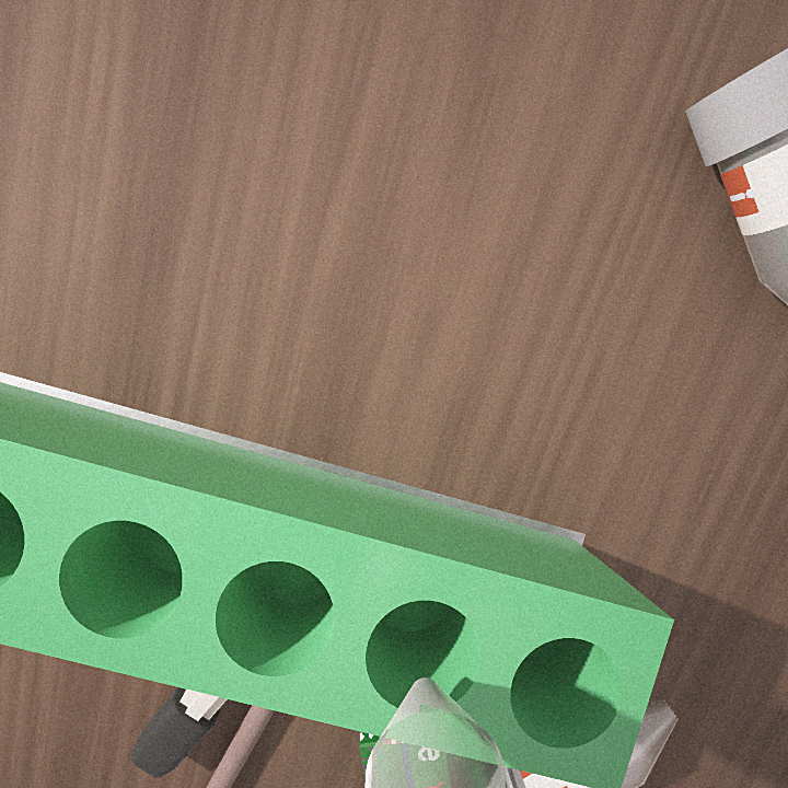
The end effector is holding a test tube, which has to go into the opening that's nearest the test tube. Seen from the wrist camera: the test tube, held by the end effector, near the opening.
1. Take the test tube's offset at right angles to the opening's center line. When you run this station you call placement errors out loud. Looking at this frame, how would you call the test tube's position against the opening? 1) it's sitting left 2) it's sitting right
1

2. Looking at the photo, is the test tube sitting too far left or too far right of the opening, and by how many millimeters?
Too far left, 1 mm

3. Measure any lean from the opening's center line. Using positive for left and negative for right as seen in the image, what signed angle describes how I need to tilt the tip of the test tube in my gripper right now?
2°

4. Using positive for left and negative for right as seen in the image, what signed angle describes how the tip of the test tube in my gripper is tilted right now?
-2°

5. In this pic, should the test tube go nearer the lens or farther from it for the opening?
Nearer
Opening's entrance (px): [423, 656]
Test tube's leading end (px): [425, 690]
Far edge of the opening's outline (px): [433, 711]
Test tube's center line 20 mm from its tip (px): [435, 775]
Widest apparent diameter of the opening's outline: 116 px
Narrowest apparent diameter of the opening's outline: 111 px
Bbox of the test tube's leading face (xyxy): [411, 677, 438, 704]
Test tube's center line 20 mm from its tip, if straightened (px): [439, 776]
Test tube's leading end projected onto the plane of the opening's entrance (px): [423, 680]
